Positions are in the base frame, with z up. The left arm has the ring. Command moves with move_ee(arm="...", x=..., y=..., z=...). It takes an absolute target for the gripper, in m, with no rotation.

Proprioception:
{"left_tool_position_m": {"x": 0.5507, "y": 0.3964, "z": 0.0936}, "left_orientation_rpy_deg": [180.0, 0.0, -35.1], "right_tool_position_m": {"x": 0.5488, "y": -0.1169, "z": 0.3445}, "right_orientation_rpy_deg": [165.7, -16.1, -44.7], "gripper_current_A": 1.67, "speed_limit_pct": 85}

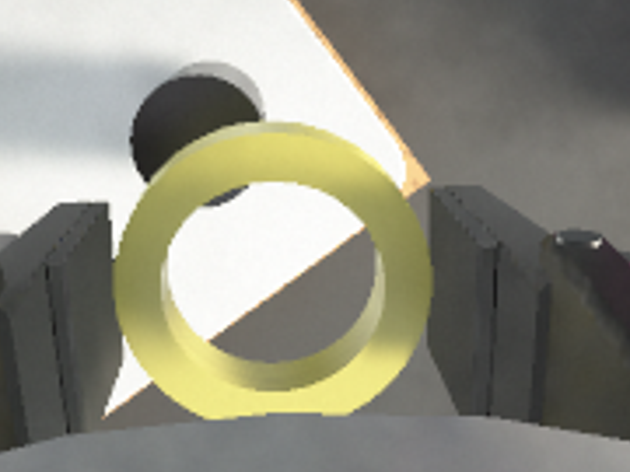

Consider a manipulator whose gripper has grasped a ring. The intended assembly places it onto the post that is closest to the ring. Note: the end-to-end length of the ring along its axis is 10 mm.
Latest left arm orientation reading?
[180.0, 0.0, -35.1]
